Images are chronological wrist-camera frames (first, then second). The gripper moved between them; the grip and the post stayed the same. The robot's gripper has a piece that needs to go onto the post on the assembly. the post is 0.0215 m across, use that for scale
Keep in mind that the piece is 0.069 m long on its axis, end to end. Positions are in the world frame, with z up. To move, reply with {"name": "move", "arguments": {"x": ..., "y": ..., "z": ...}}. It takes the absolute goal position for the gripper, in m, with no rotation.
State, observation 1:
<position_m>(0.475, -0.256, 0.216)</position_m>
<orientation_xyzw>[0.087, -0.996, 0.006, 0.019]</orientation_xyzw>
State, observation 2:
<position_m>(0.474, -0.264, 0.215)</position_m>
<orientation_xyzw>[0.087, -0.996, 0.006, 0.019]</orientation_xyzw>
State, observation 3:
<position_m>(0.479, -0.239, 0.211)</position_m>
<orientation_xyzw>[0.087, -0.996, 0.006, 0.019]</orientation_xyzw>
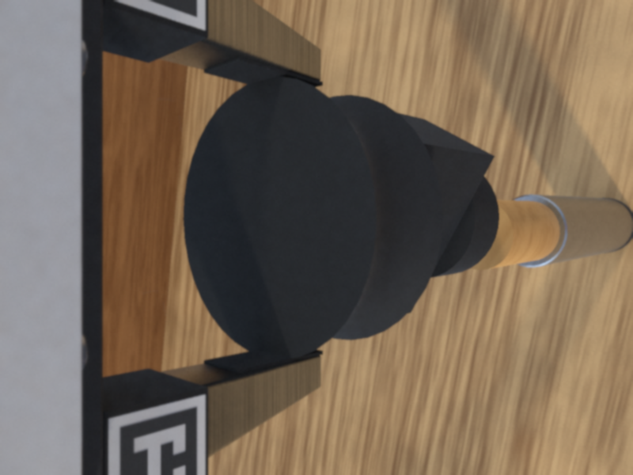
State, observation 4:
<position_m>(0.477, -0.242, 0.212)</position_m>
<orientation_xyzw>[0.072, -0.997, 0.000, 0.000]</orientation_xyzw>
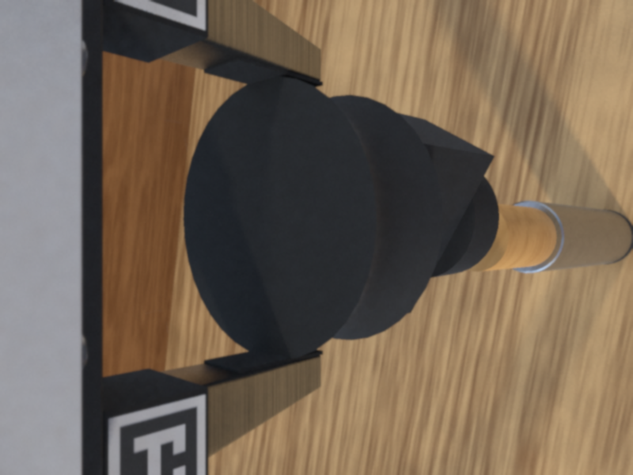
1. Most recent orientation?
[0.072, -0.997, 0.000, 0.000]
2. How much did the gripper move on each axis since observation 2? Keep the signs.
(0.003, 0.022, -0.003)
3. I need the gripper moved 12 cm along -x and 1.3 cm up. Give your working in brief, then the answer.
Now at (0.477, -0.242, 0.212)
Move by (-0.120, 0.000, 0.013)
x: 0.477 - 0.120 = 0.357
y: -0.242 + 0.000 = -0.242
z: 0.212 + 0.013 = 0.225
So: {"name": "move", "arguments": {"x": 0.357, "y": -0.242, "z": 0.225}}
